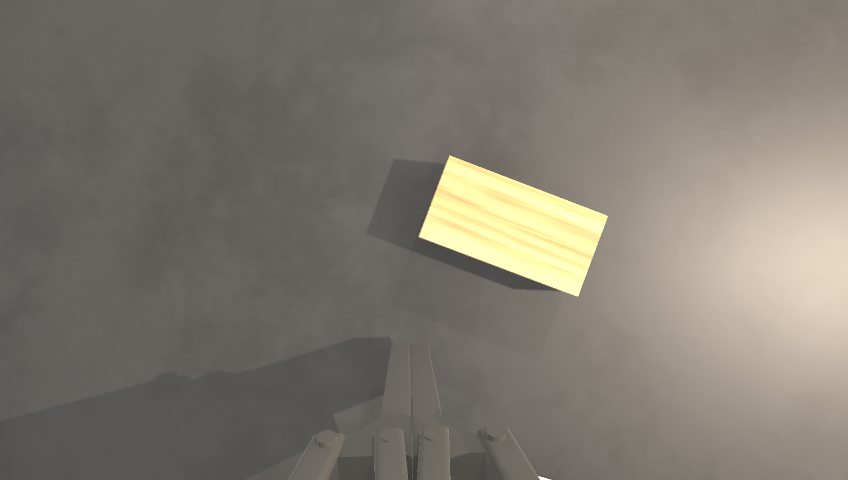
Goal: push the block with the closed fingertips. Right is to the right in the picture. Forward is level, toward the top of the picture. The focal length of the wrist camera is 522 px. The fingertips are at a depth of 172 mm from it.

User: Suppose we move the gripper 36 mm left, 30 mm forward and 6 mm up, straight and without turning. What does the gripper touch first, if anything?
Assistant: Nothing

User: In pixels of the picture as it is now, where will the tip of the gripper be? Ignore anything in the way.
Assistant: (295, 278)

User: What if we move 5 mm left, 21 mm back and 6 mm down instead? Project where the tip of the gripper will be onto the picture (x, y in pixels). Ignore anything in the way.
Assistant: (395, 427)

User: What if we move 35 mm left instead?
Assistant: (304, 369)
